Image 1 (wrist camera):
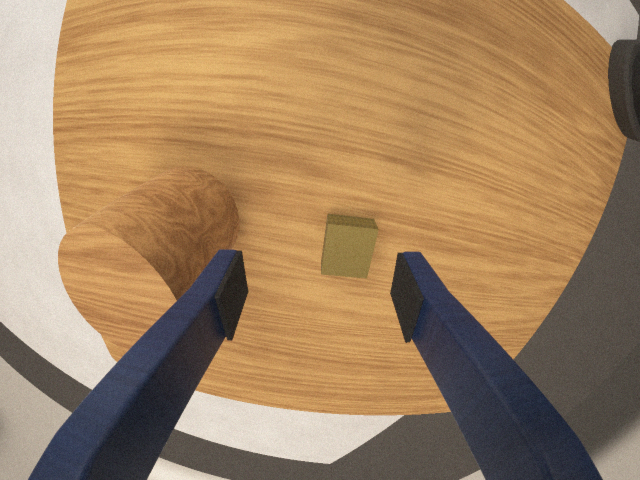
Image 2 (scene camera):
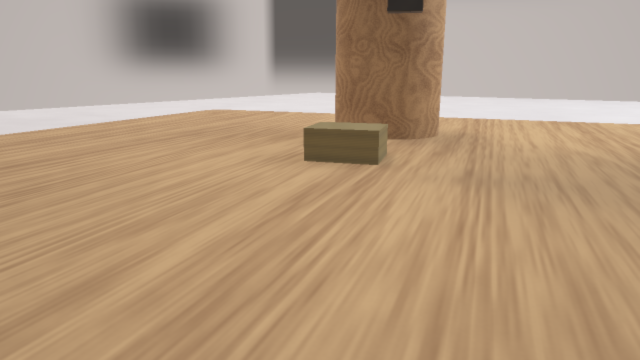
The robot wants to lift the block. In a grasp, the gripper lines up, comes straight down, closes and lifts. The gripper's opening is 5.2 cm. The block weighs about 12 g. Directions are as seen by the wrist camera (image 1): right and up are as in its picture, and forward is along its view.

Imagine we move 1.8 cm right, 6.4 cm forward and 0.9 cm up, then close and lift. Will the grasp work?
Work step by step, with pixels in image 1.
Open fingertips: (305, 242) and (394, 243)
Their height above the table: 0.7 cm
Way in: clear.
The fingers overlap it by 0.7 cm from their tips.
Width at the pads: 2.8 cm
Once gripped, the pads press on it head-on.
Weight: about 12 g
Center of mass: (347, 246), 0.2 cm horizontally from the middle of where it's gripped
The pads can hold that.
Answer: Yes.
